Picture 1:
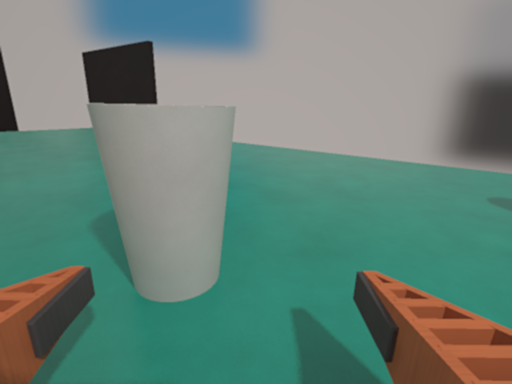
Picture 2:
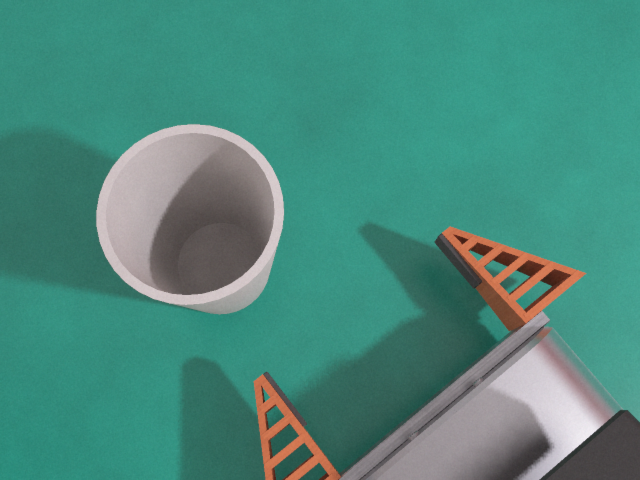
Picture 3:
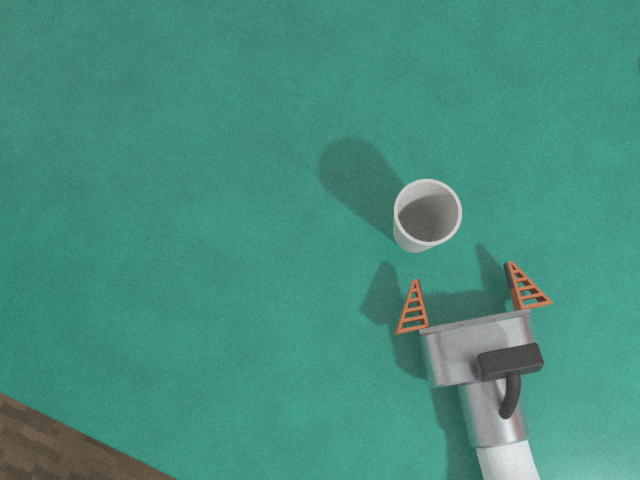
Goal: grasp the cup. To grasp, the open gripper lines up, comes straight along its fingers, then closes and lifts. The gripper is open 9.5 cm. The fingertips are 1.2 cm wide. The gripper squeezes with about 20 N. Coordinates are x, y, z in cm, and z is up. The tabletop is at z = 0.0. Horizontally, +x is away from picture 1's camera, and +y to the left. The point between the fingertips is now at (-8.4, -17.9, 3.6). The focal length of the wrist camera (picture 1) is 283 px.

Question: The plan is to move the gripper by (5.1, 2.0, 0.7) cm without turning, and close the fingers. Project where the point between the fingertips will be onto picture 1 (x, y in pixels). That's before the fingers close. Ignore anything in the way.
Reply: (196, 212)

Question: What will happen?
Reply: It's held firmly, and lifts cleanly.
